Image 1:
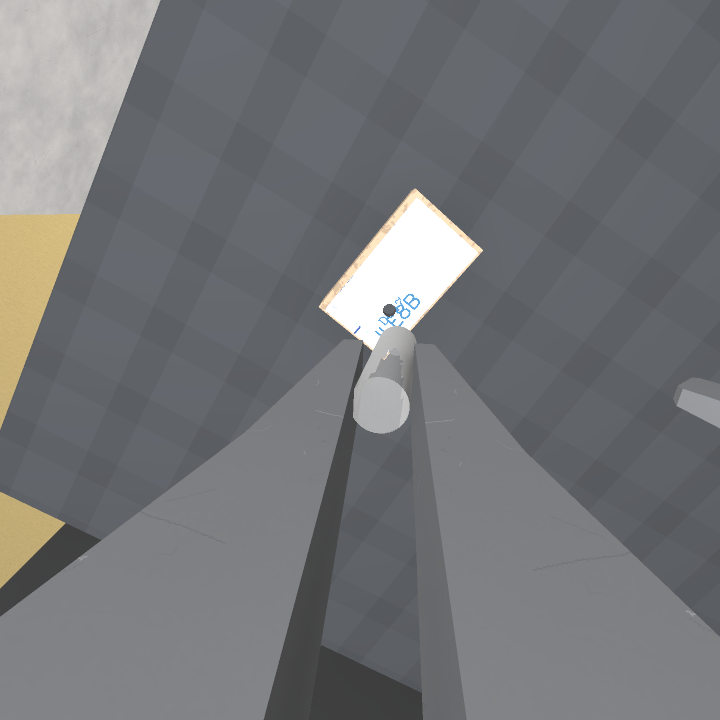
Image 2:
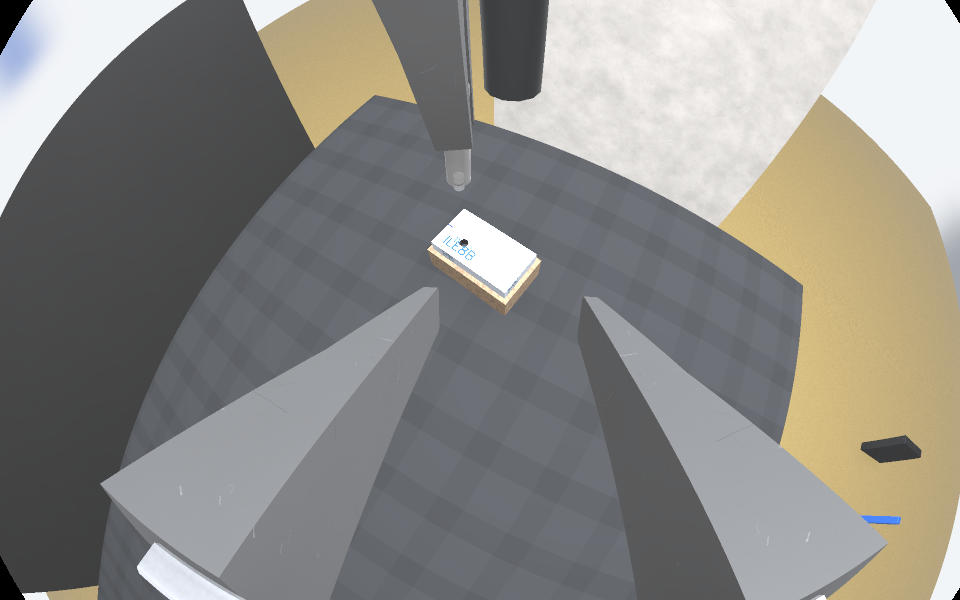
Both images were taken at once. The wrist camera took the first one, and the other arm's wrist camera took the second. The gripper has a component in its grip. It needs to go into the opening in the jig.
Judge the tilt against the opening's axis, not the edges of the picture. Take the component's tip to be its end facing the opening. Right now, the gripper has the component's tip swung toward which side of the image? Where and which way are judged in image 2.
Left
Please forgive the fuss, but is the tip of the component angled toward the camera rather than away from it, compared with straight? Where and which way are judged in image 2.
Yes
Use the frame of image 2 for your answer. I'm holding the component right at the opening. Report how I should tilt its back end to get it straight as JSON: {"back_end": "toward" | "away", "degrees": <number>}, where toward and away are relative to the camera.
{"back_end": "toward", "degrees": 6}
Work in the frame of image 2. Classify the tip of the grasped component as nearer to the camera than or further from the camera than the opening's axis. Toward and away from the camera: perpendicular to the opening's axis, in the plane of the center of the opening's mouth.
nearer
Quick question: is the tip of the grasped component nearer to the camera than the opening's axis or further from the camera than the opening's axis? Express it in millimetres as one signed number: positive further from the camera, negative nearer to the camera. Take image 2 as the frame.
-1.8
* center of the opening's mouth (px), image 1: (389, 310)
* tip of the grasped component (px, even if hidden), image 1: (398, 340)
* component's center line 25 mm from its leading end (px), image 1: (393, 358)
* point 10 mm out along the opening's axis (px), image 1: (389, 314)
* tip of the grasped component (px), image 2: (459, 187)
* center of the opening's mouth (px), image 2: (464, 242)
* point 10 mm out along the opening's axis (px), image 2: (462, 235)
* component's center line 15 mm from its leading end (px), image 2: (458, 167)
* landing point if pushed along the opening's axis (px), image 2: (467, 244)
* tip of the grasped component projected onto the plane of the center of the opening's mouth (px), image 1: (392, 305)
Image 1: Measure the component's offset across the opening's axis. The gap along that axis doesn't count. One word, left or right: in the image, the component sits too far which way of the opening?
right
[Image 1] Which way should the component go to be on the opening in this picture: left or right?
left
